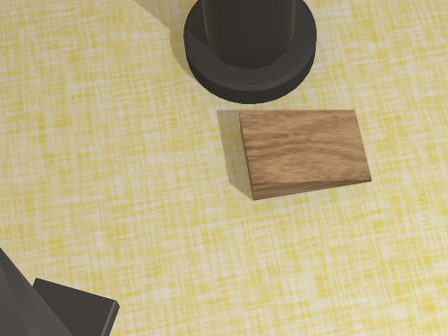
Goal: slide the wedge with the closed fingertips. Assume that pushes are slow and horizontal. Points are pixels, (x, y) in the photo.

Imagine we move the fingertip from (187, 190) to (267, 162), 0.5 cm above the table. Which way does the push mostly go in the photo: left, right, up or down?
right

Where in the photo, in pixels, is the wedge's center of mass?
(289, 151)

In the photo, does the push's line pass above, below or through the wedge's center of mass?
Through it

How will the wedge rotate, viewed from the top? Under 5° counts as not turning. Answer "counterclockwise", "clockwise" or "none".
none
